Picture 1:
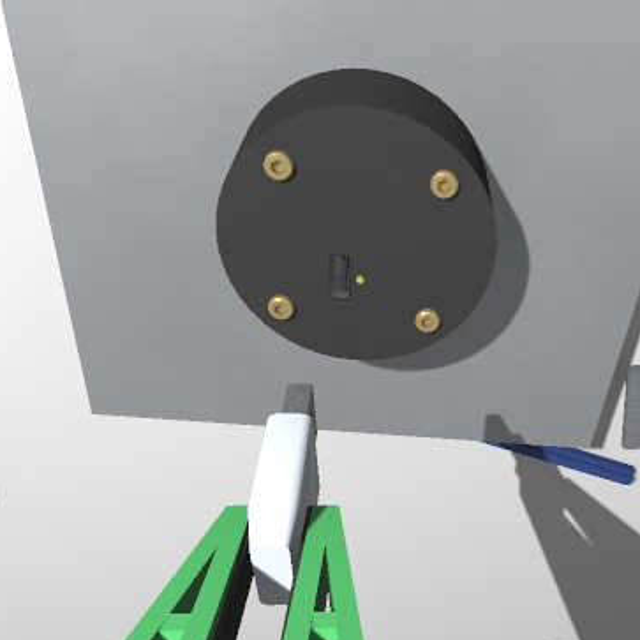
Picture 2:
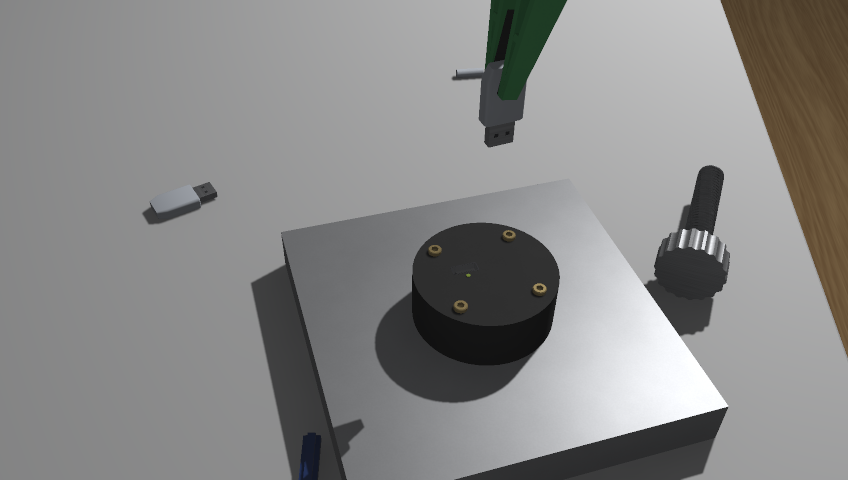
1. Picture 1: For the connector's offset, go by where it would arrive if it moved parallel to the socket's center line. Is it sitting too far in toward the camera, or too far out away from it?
Too far in toward the camera
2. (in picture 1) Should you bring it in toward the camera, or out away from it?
Out away from it
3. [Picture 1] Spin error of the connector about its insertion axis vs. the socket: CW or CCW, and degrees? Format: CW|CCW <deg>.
CCW 5
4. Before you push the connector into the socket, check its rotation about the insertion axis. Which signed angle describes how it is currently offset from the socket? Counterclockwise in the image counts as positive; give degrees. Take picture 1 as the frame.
+5°
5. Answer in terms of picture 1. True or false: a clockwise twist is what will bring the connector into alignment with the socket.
True
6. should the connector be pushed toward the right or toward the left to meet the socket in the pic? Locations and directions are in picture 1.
toward the right
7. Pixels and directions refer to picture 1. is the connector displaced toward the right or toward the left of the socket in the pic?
toward the left
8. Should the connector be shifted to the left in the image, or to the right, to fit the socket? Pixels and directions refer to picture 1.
It should be shifted to the right.
